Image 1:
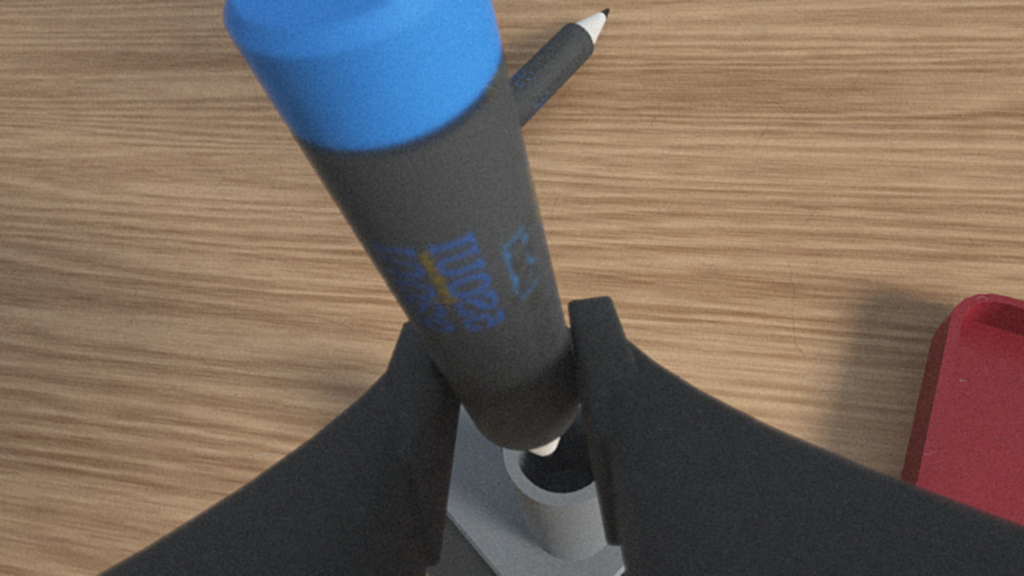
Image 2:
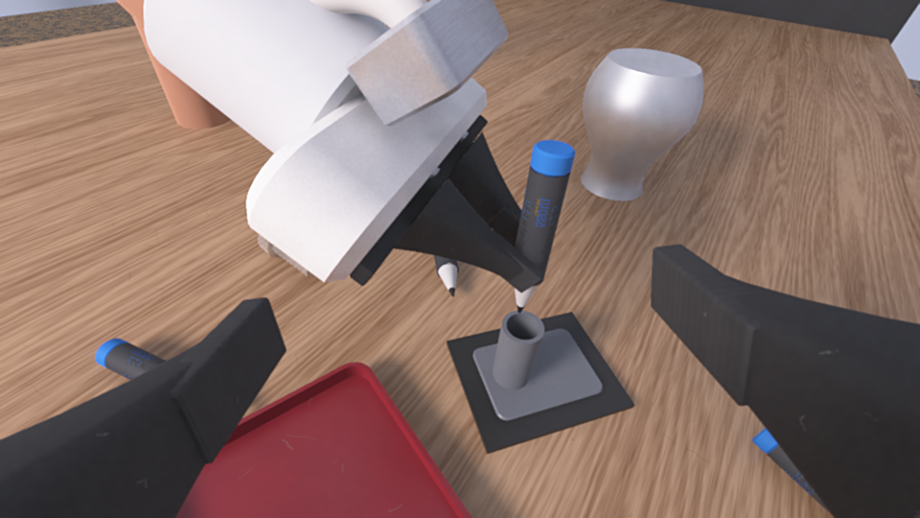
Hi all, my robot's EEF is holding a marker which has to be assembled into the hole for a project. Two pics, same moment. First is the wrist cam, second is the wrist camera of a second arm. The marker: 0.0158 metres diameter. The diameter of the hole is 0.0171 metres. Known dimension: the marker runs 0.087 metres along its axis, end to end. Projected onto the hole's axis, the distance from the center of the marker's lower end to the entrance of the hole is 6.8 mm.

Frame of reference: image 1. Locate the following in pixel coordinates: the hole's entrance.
(561, 446)

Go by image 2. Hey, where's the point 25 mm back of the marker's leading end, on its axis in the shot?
(527, 274)

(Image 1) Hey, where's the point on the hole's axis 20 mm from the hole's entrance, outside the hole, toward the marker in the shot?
(554, 399)

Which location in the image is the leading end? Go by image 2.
(519, 312)

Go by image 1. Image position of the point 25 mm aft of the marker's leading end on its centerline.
(523, 393)

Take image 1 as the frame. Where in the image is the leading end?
(548, 453)

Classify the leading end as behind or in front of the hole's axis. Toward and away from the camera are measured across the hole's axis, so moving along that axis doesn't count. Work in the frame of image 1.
In front

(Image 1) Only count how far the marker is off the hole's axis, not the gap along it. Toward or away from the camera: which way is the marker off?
Toward the camera

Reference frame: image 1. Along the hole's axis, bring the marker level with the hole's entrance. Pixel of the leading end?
(550, 467)

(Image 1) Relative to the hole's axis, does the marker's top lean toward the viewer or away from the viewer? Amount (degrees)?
1° toward

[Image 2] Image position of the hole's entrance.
(523, 326)

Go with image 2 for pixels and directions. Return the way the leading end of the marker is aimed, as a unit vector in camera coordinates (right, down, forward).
[-0.07, 0.79, 0.61]

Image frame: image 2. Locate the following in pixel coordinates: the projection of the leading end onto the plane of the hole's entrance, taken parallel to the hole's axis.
(517, 320)

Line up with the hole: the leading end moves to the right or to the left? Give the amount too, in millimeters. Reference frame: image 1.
3 mm right
